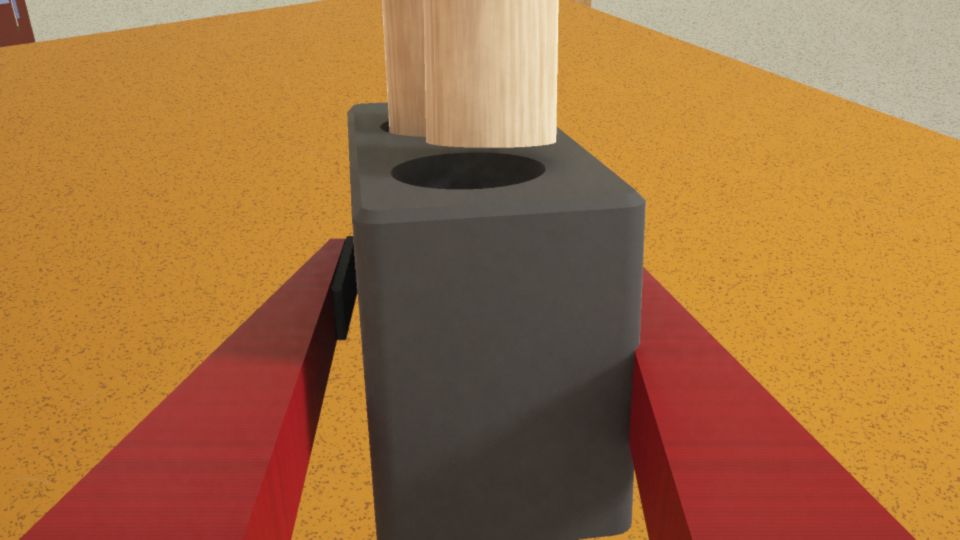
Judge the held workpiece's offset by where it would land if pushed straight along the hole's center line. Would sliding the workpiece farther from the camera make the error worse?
Yes

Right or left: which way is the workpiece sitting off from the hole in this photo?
right

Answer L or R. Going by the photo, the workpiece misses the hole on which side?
R

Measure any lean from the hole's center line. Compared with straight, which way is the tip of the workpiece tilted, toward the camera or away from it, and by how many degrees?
Toward the camera, 6.5°

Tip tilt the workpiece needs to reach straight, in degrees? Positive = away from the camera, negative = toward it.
+6.5°
